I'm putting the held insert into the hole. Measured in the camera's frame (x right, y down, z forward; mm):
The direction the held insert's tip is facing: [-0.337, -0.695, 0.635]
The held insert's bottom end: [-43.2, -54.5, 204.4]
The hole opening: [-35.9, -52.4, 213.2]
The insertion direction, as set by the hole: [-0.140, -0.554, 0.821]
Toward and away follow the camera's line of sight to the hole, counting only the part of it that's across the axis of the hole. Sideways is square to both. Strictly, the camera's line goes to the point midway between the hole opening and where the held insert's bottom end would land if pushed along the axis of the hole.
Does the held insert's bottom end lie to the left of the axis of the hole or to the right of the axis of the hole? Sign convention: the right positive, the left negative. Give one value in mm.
-8.9
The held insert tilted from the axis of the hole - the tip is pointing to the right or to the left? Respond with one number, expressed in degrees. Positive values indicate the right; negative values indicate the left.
-14
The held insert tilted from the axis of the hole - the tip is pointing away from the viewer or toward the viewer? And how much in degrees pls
11 degrees toward
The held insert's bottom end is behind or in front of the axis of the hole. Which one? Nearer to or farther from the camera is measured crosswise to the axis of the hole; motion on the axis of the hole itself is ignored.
In front
